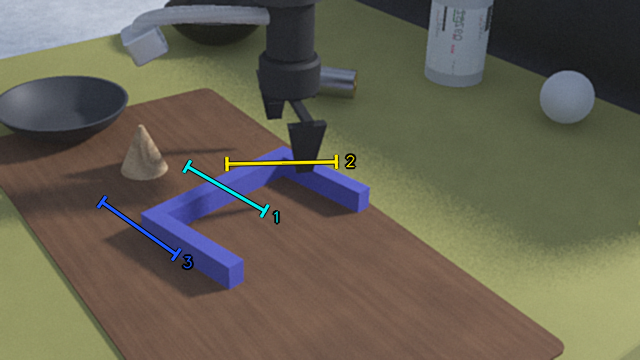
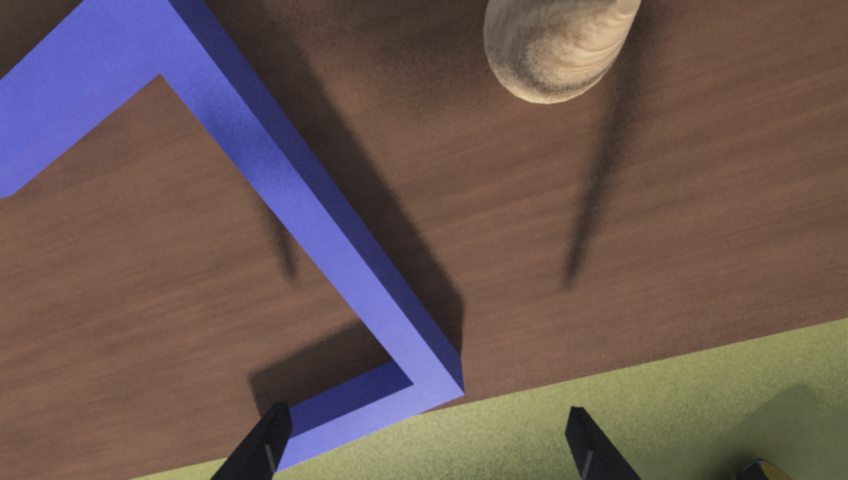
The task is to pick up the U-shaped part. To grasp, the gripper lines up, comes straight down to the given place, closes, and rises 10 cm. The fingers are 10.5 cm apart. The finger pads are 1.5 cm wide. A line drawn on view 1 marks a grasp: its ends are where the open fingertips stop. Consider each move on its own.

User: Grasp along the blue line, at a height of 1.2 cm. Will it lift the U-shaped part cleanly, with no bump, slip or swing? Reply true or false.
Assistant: false

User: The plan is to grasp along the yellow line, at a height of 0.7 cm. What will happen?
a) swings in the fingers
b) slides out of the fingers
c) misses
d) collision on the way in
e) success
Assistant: b
